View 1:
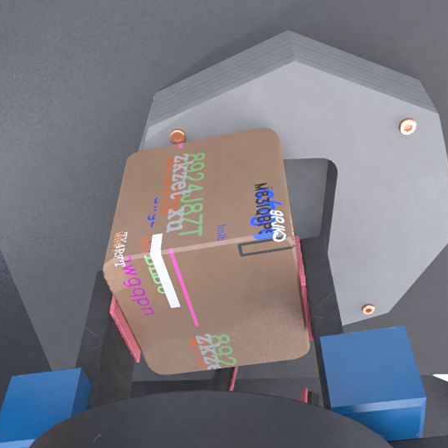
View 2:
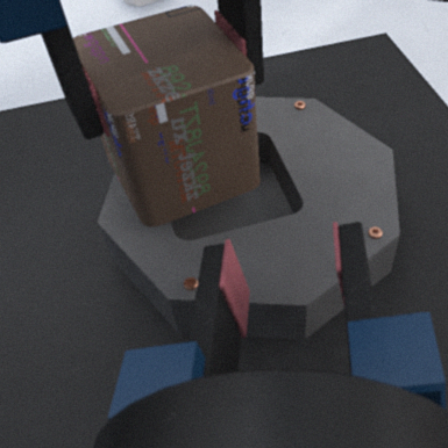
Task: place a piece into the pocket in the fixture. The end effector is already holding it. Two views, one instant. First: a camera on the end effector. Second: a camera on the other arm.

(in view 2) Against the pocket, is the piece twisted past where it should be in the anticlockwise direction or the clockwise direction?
anticlockwise
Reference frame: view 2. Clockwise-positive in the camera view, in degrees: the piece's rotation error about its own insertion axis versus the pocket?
-9°
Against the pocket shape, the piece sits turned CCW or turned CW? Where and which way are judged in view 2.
CCW
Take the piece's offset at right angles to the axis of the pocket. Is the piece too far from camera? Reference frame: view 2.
Yes
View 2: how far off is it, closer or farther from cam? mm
farther, 8.1 mm
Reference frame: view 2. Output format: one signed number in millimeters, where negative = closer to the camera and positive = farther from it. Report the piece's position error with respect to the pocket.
8.1
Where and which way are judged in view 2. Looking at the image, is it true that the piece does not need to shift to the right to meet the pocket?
No
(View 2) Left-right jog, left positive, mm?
-15.3 mm
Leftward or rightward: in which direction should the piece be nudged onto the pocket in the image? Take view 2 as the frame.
Rightward
